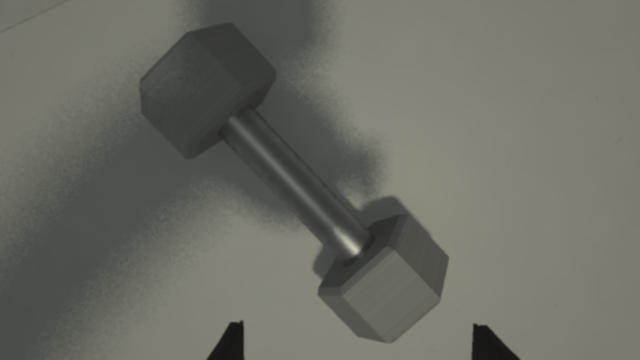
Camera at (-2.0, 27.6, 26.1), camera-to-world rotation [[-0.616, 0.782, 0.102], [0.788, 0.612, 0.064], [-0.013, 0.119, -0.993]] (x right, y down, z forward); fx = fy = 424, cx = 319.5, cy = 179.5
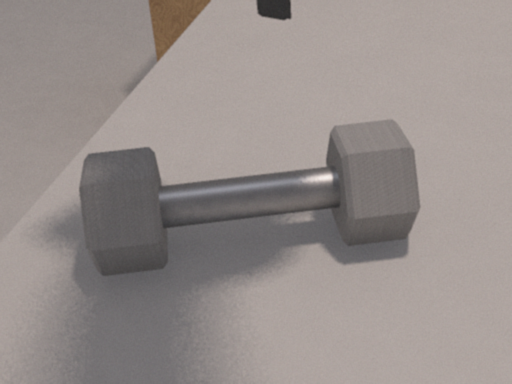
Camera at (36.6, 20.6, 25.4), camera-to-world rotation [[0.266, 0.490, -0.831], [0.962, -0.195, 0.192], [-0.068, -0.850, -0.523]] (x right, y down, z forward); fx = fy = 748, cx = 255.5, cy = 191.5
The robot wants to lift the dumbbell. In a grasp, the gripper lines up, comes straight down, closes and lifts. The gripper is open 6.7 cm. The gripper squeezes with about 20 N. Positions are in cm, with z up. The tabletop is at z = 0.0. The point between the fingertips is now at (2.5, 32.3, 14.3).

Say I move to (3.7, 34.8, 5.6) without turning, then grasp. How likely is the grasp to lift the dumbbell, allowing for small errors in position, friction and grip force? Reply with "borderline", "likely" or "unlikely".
unlikely

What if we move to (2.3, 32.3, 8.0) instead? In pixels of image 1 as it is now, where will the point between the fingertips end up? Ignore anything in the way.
(349, 272)

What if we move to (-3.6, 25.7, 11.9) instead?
(309, 54)
